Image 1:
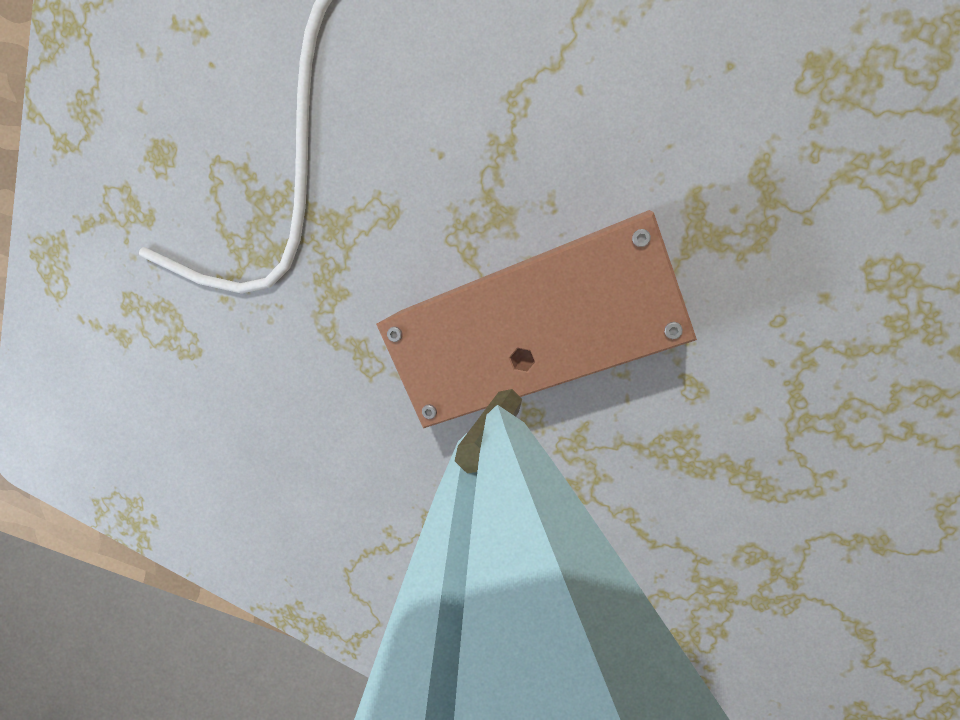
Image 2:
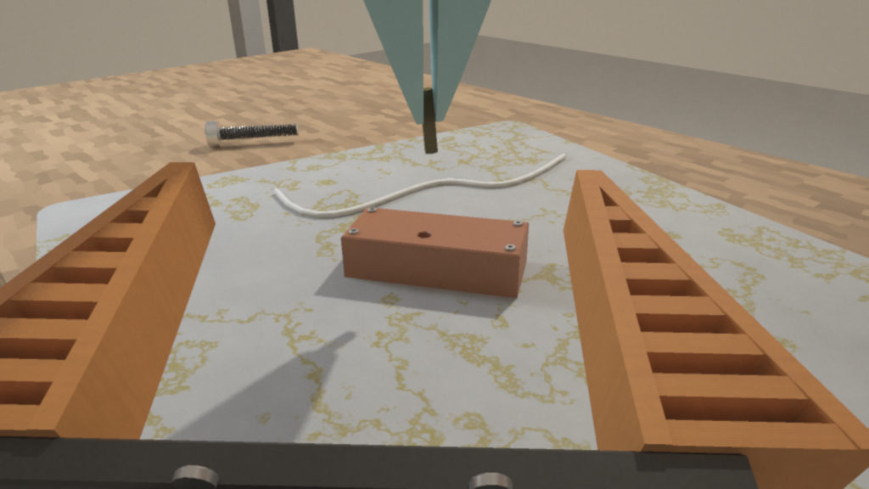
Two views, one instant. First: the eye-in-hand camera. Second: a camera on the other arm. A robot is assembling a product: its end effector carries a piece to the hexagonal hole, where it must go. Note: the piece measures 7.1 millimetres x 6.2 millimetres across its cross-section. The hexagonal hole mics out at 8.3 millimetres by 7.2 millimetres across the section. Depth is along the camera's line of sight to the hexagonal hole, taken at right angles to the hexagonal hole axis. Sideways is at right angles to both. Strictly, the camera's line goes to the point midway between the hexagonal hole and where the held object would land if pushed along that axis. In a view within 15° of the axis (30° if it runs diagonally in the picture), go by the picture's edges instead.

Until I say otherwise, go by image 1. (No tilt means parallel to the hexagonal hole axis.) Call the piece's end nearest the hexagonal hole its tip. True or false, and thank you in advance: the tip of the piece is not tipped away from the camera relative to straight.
True
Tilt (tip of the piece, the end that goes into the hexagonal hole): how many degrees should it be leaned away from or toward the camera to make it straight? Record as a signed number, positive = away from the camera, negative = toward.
3.1°
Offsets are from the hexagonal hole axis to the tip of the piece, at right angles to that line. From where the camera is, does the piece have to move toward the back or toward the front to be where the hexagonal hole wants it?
back
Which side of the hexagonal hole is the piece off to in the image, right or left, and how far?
Right, 2 mm
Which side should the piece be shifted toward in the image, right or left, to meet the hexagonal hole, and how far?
Left, 2 mm
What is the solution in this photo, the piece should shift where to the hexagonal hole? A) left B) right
A
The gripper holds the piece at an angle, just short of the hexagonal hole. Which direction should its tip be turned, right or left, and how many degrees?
Left, 2.9 degrees
